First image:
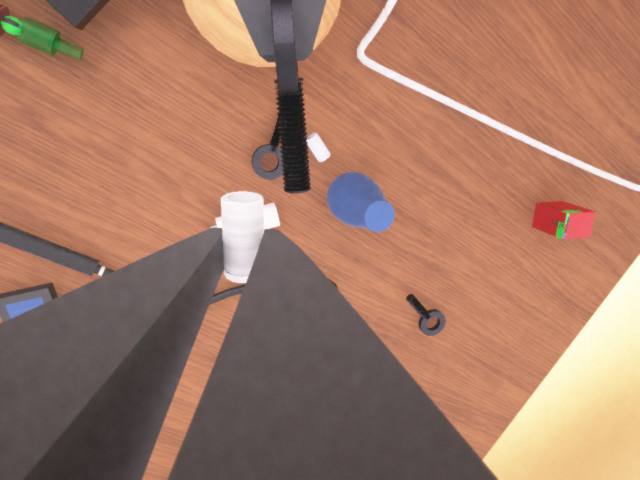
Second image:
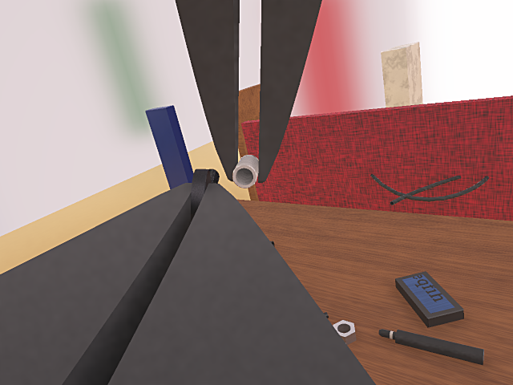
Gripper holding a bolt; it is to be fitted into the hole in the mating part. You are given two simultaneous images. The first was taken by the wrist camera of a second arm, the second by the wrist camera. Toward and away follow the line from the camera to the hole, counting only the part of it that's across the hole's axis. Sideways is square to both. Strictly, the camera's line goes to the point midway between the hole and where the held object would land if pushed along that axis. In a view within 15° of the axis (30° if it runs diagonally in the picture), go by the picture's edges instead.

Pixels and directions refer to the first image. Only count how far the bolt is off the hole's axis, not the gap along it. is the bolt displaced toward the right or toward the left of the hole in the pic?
toward the right

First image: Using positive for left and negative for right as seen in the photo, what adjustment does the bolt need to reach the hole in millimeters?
+15.6 mm

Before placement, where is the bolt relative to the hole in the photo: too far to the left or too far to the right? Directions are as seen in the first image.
It's too far to the right.

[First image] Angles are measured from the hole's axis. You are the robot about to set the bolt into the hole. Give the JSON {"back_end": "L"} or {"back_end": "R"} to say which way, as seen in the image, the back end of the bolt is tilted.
{"back_end": "L"}

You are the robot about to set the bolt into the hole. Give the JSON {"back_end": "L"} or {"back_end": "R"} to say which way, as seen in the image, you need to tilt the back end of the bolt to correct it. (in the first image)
{"back_end": "R"}
